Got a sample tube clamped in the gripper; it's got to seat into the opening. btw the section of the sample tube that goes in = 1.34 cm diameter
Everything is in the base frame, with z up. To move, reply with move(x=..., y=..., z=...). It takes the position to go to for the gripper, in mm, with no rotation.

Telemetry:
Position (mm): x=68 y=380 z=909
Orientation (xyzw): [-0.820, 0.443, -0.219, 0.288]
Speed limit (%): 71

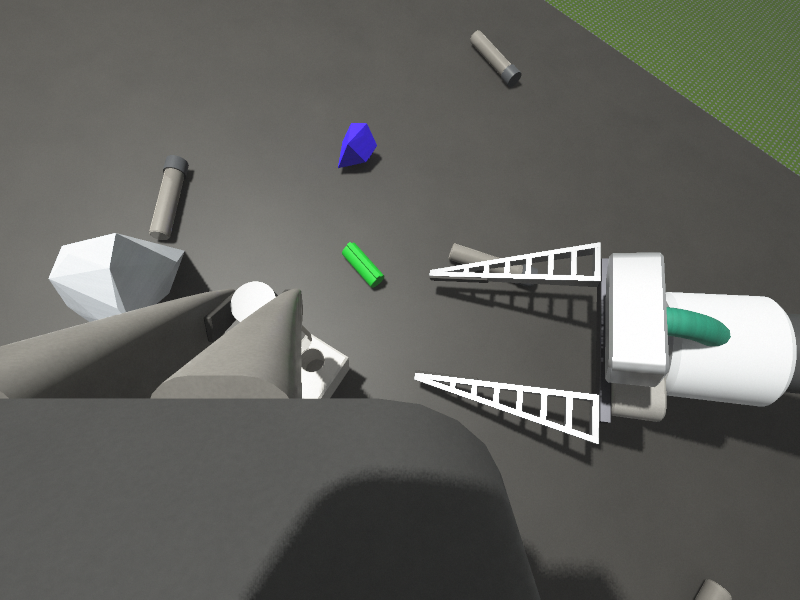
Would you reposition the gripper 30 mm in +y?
move(x=68, y=410, z=909)
